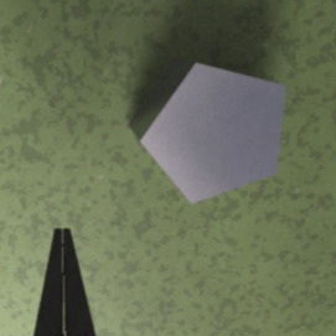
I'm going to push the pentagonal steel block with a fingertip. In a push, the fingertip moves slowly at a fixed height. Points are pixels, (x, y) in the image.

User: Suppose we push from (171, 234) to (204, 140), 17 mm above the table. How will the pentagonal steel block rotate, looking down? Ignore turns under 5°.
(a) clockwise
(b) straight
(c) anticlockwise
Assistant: b
